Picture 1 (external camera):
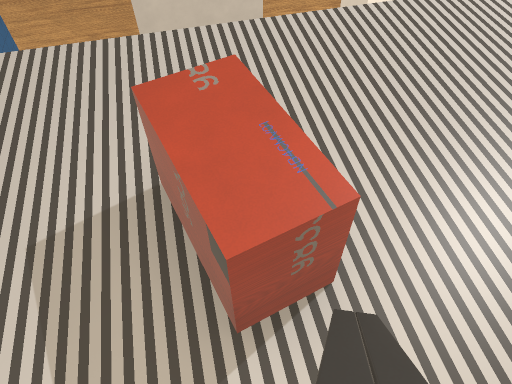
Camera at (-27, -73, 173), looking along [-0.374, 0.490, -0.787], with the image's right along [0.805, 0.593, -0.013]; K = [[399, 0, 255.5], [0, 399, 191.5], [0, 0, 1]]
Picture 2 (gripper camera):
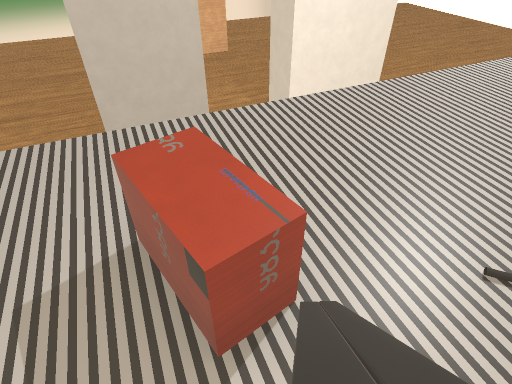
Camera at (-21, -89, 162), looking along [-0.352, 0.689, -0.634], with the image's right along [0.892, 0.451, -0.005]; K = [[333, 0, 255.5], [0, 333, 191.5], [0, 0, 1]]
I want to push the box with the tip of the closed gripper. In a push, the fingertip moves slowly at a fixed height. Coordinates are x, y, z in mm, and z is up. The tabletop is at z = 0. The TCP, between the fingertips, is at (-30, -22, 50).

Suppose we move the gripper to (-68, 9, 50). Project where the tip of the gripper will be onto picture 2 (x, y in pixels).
(260, 230)

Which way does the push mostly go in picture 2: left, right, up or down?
up

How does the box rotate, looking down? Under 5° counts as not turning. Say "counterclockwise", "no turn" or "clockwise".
counterclockwise
